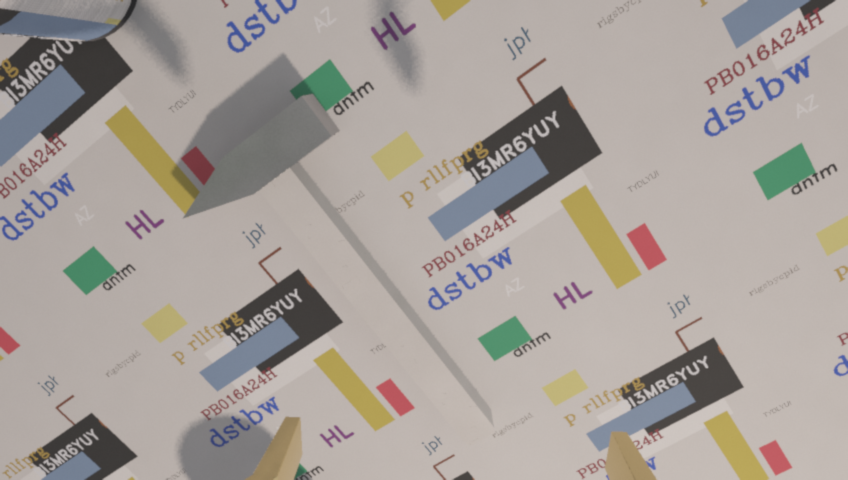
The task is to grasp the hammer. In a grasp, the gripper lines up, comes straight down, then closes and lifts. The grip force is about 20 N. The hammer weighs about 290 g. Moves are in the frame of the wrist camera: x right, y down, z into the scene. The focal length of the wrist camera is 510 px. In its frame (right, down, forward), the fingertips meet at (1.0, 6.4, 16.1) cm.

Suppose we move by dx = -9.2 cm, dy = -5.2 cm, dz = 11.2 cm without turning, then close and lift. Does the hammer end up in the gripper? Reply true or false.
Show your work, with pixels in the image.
Open fingertips: (180, 259) and (360, 266)
Their height above the table: 0.9 cm
Way in: a finger hits the hammer at (359, 284).
Answer: false
